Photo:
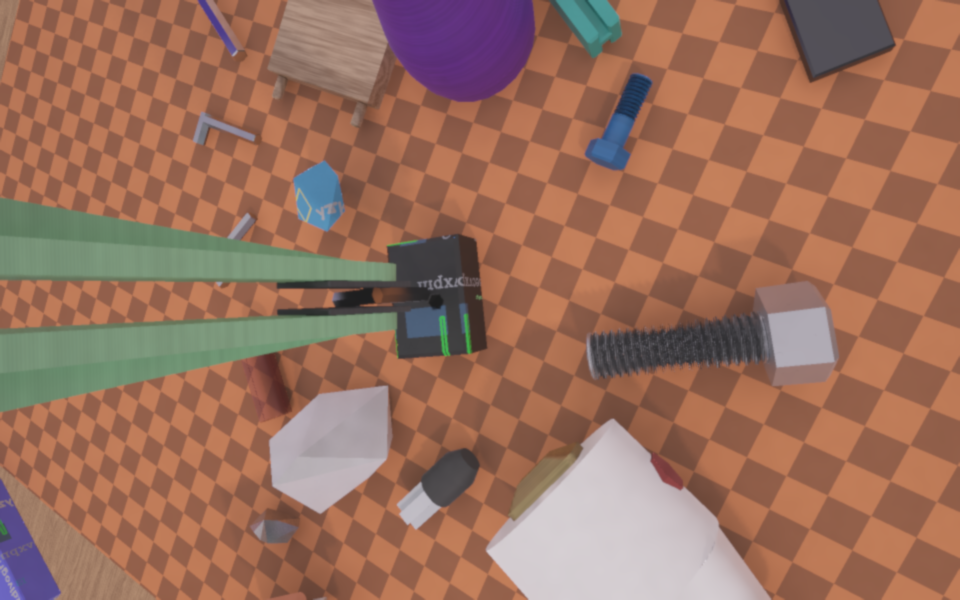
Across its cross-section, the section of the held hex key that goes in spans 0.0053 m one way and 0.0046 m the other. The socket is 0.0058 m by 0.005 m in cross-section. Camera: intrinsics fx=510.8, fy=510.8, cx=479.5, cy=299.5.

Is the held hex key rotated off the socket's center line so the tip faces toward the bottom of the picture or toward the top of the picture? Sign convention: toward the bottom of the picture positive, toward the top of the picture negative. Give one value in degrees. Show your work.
Tip at (424, 294)
30 mm back along its center line: (374, 296)
If it were straight, that would be at (378, 294)
The difference has a component of 2.0 px toward the bottom of the picture
At about 3.44 px/mm, that's 2.0 / 3.44 = 0.6 mm
Its tail end leans asin(0.6 / 30) = 1° that way, so its tip points toward the top of the picture
Answer: -1
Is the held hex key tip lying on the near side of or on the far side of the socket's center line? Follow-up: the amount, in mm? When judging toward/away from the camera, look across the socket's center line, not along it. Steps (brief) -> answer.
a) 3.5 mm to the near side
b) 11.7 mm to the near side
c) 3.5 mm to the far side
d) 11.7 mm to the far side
Tip at (424, 294), socket at (435, 301)
Gap along the axis ≈ 1.4 mm
Pushed straight in, it lands at (426, 294)
Its miss has a component of 9.1 px to the far side
Scale that way ≈ 2.61 px/mm
Offset = 9.1 / 2.61 = 3.5 mm
Answer: c
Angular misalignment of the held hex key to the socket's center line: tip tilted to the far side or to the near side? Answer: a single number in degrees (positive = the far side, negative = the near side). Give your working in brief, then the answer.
If it were straight, the held hex key would be seen about 26° from end-on
It's seen about 29° from end-on
Its tail end leans 29 - 26 = 3° to the far side, so its tip points to the near side
Answer: -3
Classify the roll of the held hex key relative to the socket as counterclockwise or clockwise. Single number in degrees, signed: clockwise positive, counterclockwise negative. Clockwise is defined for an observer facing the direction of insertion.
0
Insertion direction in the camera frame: [0.34, -0.01, 0.94]
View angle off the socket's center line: 25°
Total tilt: 3°
